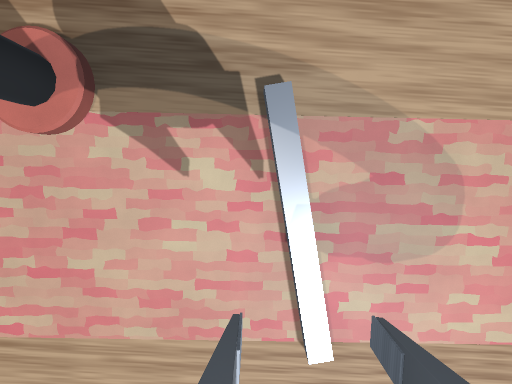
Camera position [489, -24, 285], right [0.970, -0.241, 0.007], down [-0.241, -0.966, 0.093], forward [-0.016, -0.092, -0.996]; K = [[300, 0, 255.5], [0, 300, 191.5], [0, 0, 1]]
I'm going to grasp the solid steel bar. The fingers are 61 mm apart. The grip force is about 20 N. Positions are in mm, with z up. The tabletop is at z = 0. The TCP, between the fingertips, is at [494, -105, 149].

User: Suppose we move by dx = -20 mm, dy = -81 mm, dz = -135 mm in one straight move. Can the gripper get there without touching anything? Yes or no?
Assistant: No

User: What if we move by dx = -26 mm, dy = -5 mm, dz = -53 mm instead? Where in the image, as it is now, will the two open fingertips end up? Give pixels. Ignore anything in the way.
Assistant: [208, 299] and [301, 301]

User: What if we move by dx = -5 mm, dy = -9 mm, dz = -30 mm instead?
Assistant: [239, 316] and [345, 318]
